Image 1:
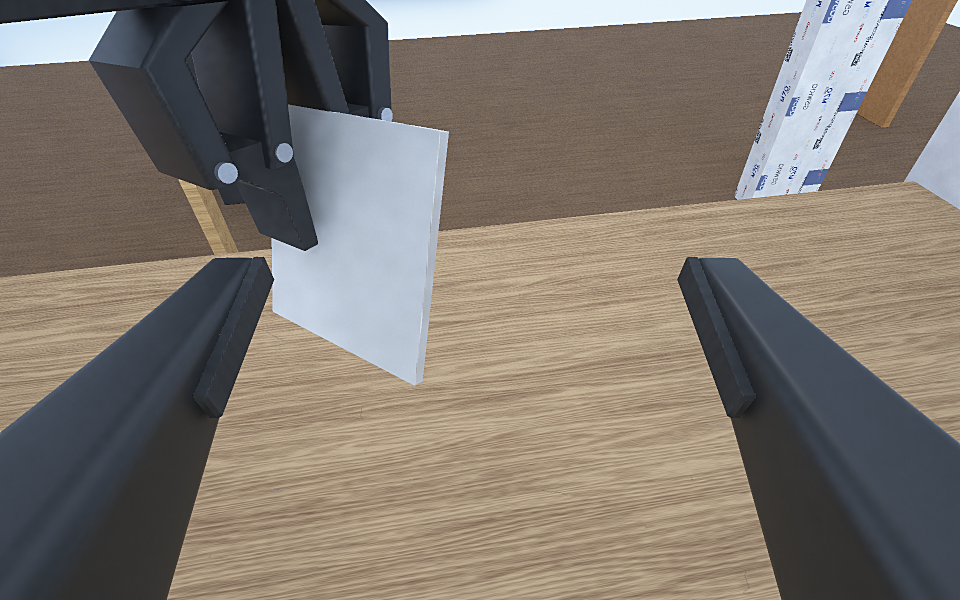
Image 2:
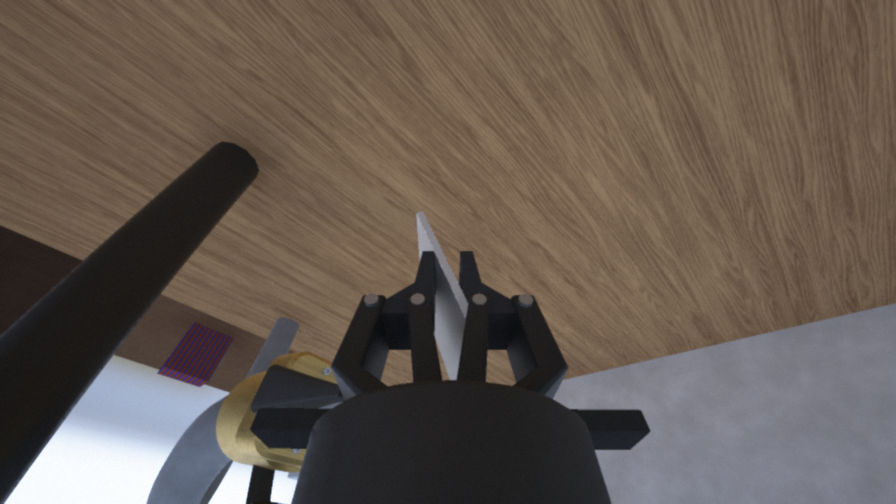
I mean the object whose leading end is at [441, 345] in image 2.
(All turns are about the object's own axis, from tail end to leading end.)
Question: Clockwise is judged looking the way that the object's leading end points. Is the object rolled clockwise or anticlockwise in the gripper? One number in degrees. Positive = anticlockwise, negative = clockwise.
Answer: 17.8
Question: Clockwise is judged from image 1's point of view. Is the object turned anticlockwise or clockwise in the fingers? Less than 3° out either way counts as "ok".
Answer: Clockwise
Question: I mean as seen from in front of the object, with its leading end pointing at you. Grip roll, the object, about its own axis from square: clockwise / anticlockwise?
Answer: Clockwise
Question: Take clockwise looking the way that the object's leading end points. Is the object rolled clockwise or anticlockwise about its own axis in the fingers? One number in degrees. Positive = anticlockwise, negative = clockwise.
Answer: 17.8
